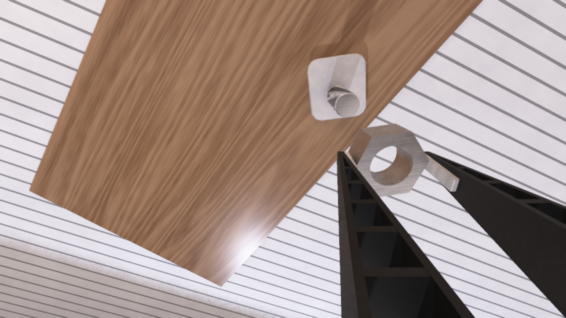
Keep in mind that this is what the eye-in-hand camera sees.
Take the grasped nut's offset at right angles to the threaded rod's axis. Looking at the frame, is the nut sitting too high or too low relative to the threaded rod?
Too low
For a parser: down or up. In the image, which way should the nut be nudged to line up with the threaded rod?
up
